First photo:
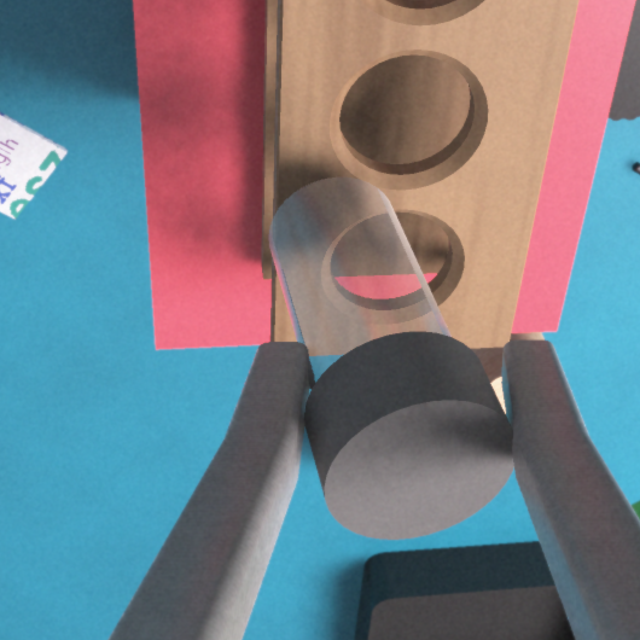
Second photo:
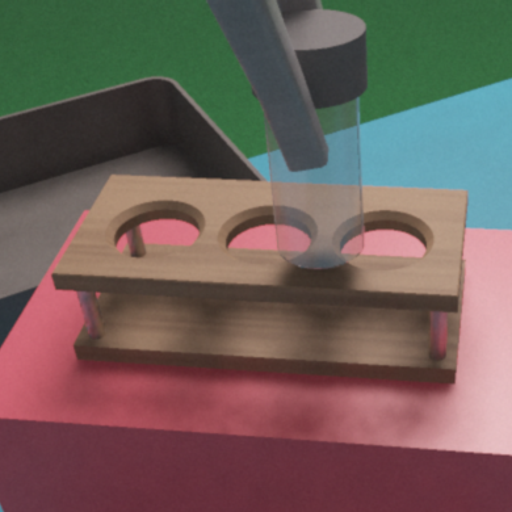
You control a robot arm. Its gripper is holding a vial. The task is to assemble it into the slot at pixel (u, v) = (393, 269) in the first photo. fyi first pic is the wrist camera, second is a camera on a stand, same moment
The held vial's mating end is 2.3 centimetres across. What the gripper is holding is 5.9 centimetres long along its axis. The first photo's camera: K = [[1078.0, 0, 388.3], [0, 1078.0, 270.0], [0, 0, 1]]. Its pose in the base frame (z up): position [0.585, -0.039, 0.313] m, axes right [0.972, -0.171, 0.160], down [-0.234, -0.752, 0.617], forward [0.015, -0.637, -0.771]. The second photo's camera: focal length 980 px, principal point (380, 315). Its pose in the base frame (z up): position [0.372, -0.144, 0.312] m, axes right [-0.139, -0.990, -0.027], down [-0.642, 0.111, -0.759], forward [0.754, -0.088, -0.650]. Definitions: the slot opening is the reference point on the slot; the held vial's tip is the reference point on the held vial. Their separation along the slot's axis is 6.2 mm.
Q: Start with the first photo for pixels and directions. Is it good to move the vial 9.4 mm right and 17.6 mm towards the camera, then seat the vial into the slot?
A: No. That move goes the wrong way. Swing the vial's tail end 5 degrees left, pivoting on its tip. Shift the vial 9.4 mm right and 17.6 mm away from the camera. Then slide it straight in.
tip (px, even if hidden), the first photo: (331, 228)
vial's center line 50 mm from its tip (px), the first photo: (406, 428)
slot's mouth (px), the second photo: (383, 239)
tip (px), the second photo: (321, 247)
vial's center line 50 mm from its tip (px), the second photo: (308, 64)
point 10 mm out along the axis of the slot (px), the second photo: (382, 209)
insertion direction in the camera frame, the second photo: [0.03, 0.76, 0.65]
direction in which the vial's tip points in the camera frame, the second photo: [0.03, 0.82, 0.58]
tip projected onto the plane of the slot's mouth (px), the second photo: (322, 266)
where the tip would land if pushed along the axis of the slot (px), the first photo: (327, 208)

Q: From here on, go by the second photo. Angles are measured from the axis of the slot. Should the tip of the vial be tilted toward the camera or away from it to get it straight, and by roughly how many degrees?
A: Away from the camera, 5°
